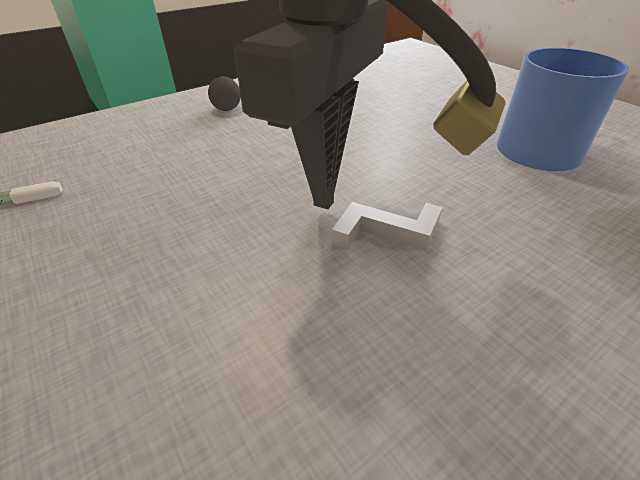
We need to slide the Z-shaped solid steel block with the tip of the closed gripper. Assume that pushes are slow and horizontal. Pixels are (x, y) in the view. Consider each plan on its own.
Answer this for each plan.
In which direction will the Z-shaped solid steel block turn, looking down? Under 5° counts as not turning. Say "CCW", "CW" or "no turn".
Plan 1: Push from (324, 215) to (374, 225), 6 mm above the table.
no turn
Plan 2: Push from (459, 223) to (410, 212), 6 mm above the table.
CCW
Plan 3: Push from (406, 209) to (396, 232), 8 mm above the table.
CW
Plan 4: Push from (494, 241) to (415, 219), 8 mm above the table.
CCW
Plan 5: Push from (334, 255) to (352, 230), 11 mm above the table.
CW
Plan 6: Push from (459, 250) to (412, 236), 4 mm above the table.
no turn
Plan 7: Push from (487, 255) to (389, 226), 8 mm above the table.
no turn
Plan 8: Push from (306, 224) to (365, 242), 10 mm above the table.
CCW
